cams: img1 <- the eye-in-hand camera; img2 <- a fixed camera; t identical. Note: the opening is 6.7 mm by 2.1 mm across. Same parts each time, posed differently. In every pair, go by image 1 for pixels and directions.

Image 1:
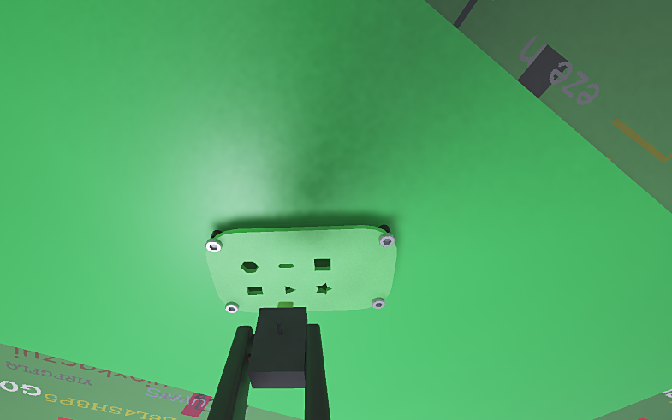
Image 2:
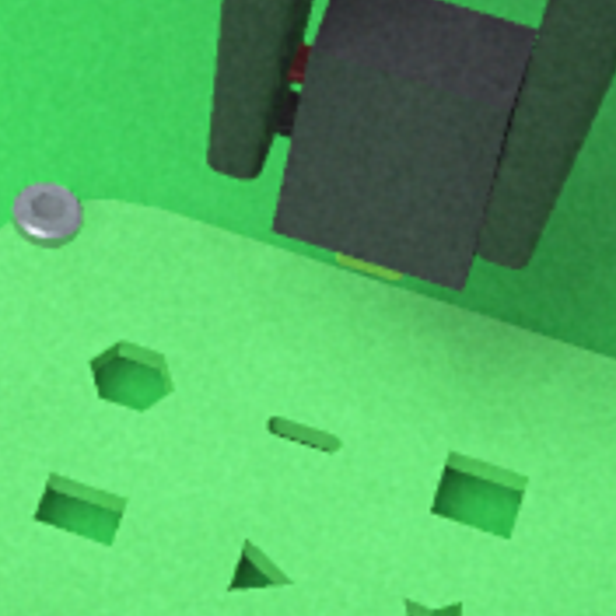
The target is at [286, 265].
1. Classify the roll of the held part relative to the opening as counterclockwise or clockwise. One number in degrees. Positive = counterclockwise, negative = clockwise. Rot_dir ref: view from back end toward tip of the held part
0
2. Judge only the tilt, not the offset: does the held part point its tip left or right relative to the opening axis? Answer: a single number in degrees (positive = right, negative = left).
1
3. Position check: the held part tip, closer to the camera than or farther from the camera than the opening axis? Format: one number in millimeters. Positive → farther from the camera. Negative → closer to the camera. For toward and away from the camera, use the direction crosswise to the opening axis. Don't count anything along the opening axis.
-2.9
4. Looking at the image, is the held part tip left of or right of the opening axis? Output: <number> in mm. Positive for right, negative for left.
1.1

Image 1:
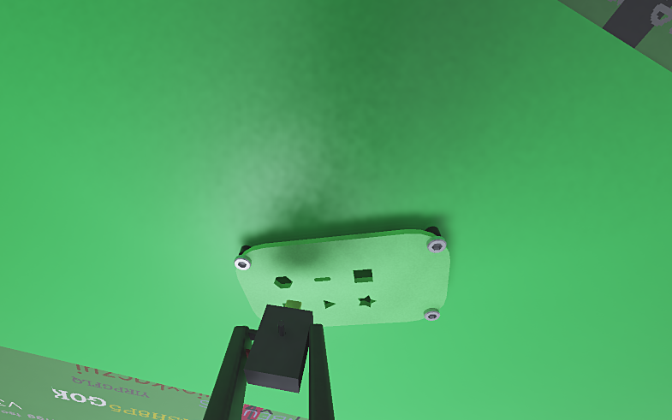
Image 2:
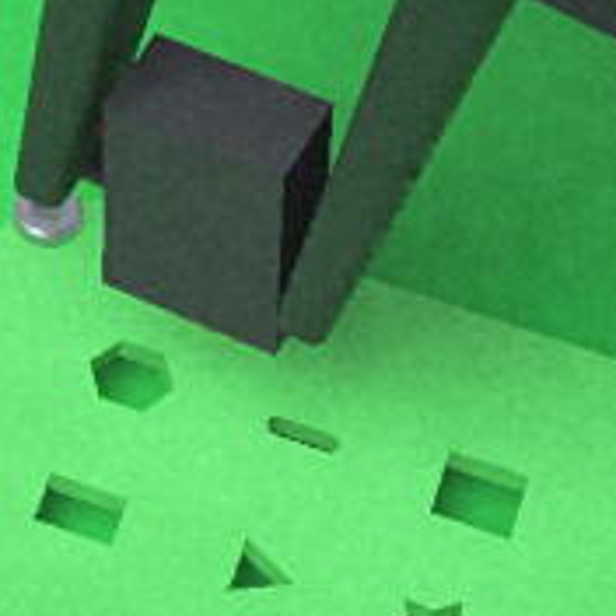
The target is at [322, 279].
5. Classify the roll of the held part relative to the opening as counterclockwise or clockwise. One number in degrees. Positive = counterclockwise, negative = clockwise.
-11
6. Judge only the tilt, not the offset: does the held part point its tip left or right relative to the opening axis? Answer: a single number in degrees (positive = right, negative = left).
7
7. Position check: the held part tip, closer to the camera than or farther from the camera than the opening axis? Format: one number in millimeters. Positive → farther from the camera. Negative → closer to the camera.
2.2
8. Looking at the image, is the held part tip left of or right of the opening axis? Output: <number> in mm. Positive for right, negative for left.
-9.9
